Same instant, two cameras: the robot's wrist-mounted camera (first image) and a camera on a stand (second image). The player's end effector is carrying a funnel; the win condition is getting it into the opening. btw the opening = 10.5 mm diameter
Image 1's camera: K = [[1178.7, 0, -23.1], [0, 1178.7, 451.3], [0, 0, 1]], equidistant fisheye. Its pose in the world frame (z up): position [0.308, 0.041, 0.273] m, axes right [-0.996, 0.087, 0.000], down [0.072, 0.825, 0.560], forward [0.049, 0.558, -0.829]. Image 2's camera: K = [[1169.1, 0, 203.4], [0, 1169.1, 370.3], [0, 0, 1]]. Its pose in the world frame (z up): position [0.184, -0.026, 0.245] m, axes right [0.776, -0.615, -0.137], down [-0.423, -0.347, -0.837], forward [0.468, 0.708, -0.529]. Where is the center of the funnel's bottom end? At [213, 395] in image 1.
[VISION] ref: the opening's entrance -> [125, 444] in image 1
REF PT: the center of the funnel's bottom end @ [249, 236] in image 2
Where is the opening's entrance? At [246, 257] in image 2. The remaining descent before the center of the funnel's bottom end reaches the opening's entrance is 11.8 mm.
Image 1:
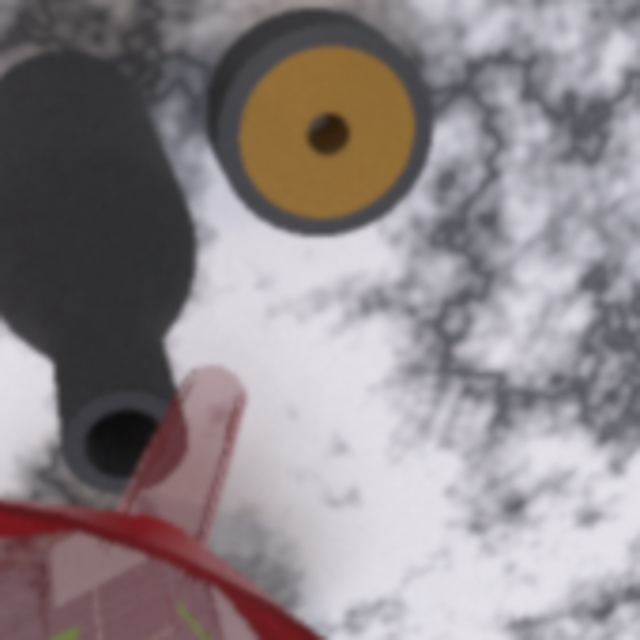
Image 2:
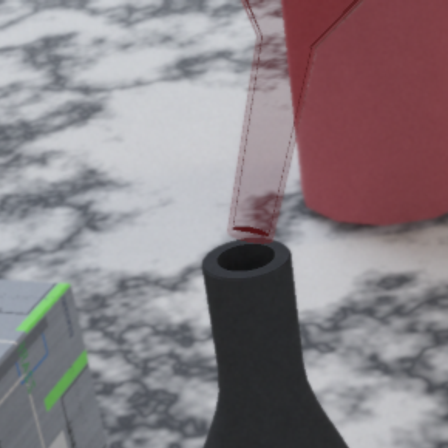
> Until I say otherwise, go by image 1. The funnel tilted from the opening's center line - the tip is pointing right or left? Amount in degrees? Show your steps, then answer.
Tip at [213, 395]
30 mm back along its center line: [151, 553]
If it were straight, that would be at [267, 568]
The difference has a component of 109.2 px left
At about 11.05 px/mm, that's 109.2 / 11.05 = 9.9 mm
Its tail end leans asin(9.9 / 30) = 19° that way, so its tip points right
Final answer: Right, 19°

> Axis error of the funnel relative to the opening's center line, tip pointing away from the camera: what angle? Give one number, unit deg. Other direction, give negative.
+7

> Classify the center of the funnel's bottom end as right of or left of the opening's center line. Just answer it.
Right

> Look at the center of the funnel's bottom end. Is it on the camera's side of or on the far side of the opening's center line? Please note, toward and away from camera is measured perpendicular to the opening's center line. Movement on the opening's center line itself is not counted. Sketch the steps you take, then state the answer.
Image 1: tip at [213, 395], opening at [125, 444]
Image 2: tip at [249, 236], opening at [246, 257]
Let g be the gap along the axis, d the offset away from image 1's camera, and s the offset to the right in image 1
s ≈ 11.5 mm
In image 1 it looks -3.5 mm out along the axis: 0.56 g + 0.82 d - 0.06 s = -3.5
In image 2 it looks 3.3 mm out along the axis: 0.89 g + 0.3 d - 0.34 s = 3.3
Solving: g = 12.0 mm, d = -11.6 mm
Final answer: Camera's side
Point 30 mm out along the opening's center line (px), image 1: [154, 603]
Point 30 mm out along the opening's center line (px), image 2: [224, 95]
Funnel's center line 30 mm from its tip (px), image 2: [285, 47]
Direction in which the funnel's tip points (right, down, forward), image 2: [-0.17, 0.92, 0.37]
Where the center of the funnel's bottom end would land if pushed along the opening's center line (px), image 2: [258, 300]
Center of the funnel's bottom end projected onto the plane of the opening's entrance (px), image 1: [196, 343]
